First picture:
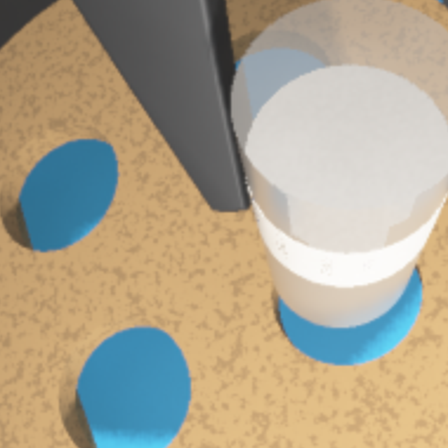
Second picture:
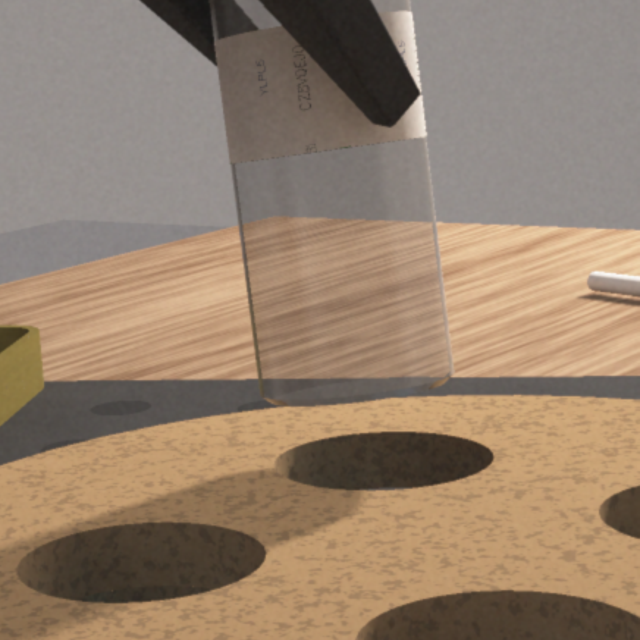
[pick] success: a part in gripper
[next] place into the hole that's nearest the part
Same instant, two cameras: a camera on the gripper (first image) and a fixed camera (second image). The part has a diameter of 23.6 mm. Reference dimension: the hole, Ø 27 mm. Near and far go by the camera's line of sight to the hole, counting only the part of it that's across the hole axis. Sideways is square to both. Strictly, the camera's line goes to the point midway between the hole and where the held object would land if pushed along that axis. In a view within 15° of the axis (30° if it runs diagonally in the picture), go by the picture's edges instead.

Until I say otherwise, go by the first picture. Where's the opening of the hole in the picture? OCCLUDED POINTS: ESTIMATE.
(346, 290)
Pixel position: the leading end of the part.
(340, 259)
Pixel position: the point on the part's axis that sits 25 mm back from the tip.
(344, 210)
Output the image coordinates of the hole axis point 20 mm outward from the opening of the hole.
(333, 260)
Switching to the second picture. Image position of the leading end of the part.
(357, 391)
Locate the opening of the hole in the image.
(382, 459)
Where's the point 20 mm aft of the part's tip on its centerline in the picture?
(337, 229)
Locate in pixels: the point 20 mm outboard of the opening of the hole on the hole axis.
(374, 301)
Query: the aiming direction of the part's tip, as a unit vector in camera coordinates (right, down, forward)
[0.14, 0.99, 0.09]
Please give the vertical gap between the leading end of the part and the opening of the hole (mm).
9.3
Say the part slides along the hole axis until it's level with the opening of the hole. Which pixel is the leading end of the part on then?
(361, 464)
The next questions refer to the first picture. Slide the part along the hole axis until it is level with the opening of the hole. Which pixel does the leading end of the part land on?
(346, 273)
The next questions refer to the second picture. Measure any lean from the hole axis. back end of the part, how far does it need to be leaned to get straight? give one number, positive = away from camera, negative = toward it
-6.2°
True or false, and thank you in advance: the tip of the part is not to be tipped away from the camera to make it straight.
False
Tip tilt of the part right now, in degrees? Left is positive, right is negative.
-4.0°
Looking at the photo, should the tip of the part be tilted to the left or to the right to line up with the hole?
To the left.
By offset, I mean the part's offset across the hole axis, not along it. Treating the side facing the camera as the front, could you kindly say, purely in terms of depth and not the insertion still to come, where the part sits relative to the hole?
In front of it
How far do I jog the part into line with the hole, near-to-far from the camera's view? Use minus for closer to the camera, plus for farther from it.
+1.7 mm
